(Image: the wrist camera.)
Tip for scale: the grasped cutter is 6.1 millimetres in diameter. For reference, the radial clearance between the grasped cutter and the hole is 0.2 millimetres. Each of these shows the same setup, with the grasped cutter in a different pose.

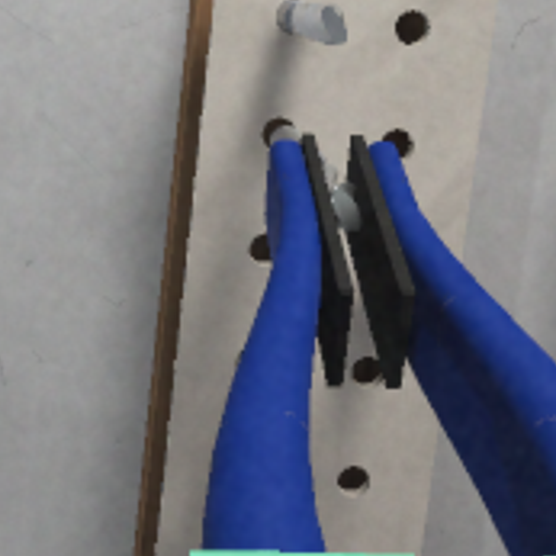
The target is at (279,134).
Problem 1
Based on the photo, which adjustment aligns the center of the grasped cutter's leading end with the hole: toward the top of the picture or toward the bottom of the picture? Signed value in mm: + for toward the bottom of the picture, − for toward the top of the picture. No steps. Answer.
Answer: 0.0

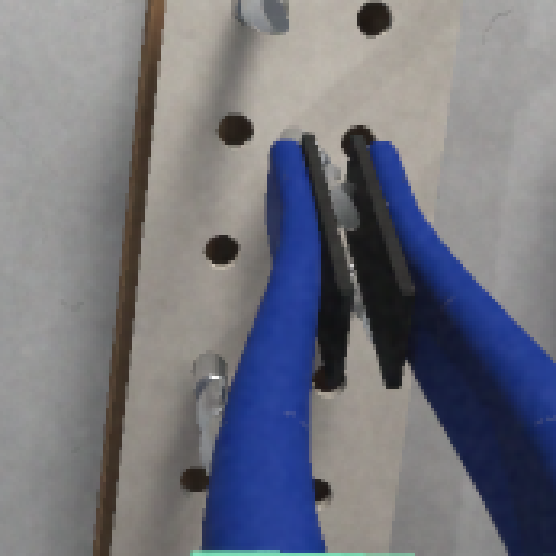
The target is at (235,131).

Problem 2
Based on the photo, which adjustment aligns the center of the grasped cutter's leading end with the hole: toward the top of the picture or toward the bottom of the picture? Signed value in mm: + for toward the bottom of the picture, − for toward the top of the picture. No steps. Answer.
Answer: -2.1

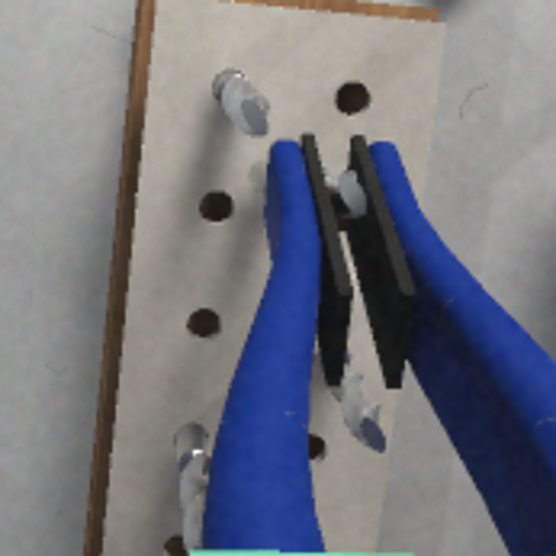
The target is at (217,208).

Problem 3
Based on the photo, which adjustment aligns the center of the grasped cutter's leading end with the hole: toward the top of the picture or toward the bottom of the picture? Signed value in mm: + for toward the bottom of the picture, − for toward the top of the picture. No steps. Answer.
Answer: 6.5
